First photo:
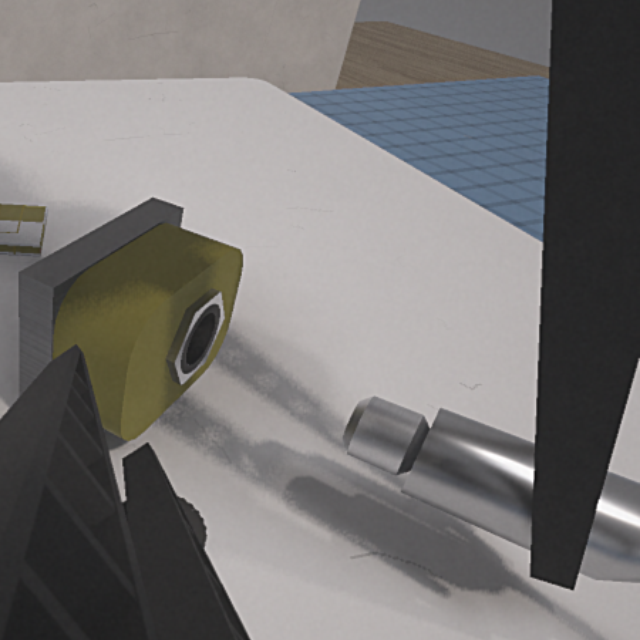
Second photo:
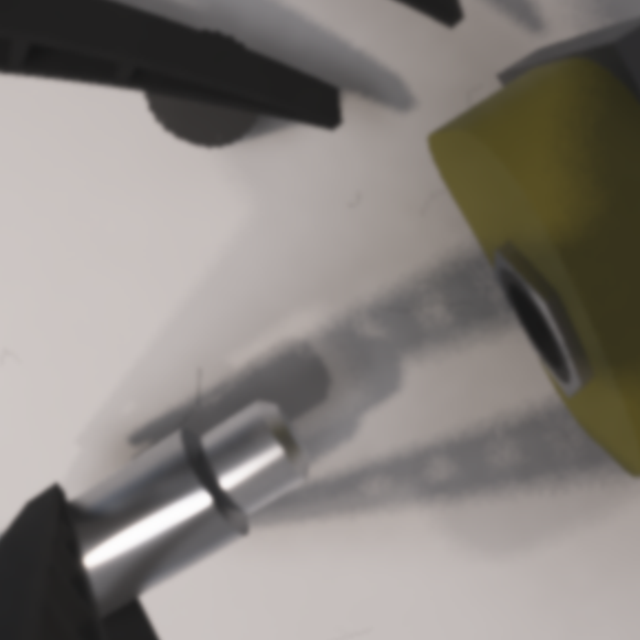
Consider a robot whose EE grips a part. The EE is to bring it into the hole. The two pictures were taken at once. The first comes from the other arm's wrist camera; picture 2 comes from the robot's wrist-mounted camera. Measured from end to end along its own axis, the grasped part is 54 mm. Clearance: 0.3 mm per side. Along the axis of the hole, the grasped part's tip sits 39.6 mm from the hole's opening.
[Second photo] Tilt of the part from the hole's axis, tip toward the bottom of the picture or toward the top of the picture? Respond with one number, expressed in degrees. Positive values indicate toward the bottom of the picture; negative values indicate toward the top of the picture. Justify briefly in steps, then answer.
Tip at (294, 432)
30 mm back along its center line: (131, 532)
If it were straight, that would be at (131, 527)
The difference has a component of 4.0 px toward the bottom of the picture
At about 6.3 px/mm, that's 4.0 / 6.3 = 0.6 mm
Its back end leans asin(0.6 / 30) = 1° that way, so its tip points toward the top of the picture
Answer: -1

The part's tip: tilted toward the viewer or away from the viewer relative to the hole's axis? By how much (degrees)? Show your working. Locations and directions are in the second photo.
If it were straight, the part would be seen about 98° from end-on
It's seen about 96° from end-on
Its back end leans 98 - 96 = 2° toward the viewer, so its tip points away from the viewer
Answer: away, 2 degrees

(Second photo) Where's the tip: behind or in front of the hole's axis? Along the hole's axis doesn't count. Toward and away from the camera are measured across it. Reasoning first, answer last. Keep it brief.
The second photo: tip at (294, 432), hole at (535, 325)
The first photo: tip at (351, 421), hole at (200, 339)
Let g be the gap along the axis, d the offset away from the second photo's camera, and s the offset downward in the second photo
s ≈ -5.1 mm
In the second photo it looks 38.2 mm out along the axis: 0.98 g + 0.21 d = 38.2
In the first photo it looks 2.8 mm across the axis (down is positive): 0.54 d - 0.84 s = 2.8
Solving: g = 39.6 mm, d = -2.7 mm
Answer: in front
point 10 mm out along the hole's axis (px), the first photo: (237, 355)
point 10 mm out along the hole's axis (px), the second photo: (480, 360)
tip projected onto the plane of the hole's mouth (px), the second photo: (520, 293)
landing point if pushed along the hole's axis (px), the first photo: (190, 347)
